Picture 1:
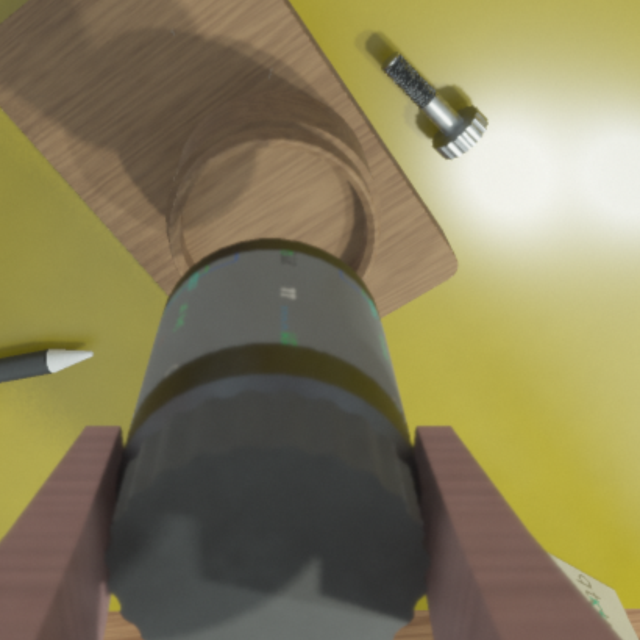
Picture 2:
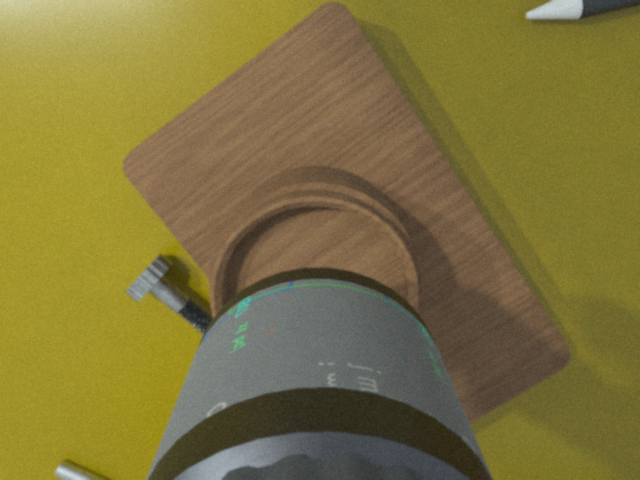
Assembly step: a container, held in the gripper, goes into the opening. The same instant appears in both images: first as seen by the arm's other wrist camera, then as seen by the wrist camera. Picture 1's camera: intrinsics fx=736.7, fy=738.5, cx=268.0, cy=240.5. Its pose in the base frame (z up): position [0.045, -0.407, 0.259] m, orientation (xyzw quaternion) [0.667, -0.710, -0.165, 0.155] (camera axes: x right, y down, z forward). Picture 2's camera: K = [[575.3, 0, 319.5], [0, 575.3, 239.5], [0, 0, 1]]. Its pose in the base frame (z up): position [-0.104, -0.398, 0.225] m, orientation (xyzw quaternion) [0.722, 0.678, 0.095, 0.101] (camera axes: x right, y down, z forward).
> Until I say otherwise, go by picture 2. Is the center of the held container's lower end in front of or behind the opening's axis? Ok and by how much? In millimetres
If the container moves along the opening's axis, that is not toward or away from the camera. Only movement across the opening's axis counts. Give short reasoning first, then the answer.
Picture 2: leading end at (317, 376), opening at (314, 299)
Picture 1: leading end at (270, 334), opening at (273, 239)
Let g be the gap along the axis, d the offset away from picture 2's camera, and s the offset to the right in picture 2
s ≈ 0.9 mm
In picture 2 it looks 15.4 mm out along the axis: 0.37 g + 0.93 d - 0.01 s = 15.4
In picture 1 it looks 20.9 mm out along the axis: 0.44 g - 0.9 d - 0.03 s = 20.9
Solving: g = 44.9 mm, d = -1.3 mm
Answer: in front, 1.3 mm
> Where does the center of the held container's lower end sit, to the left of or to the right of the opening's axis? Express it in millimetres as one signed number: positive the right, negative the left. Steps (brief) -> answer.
Leading end at (317, 376), opening at (314, 299)
Gap along the axis ≈ 44.8 mm
Pushed straight in, it lands at (318, 295)
Its miss has a component of 3.4 px to the right
Scale that way ≈ 3.62 px/mm
Offset = 3.4 / 3.62 = 0.9 mm
Answer: 0.9
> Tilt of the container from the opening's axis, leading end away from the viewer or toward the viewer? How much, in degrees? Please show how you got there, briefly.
Leading end at (317, 376)
20 mm back along its center line: (318, 440)
If it were straight, that would be at (316, 436)
The difference has a component of 3.5 px away from the viewer
At about 5.16 px/mm, that's 3.5 / 5.16 = 0.7 mm
Its rear end leans asin(0.7 / 20) = 2° that way, so its leading end points toward the viewer
Answer: toward, 2°
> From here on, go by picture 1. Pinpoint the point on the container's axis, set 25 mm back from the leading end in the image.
(269, 403)
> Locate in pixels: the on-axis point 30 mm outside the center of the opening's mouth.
(274, 295)
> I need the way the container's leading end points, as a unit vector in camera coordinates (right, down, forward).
[0.01, -0.41, 0.91]
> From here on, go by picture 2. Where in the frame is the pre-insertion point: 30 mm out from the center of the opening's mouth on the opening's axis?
(313, 349)
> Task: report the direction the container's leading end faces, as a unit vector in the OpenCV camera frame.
[-0.01, -0.31, 0.95]
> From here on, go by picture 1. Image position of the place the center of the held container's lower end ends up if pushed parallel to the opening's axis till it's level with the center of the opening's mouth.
(270, 244)
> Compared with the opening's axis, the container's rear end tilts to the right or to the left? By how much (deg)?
left, 1°
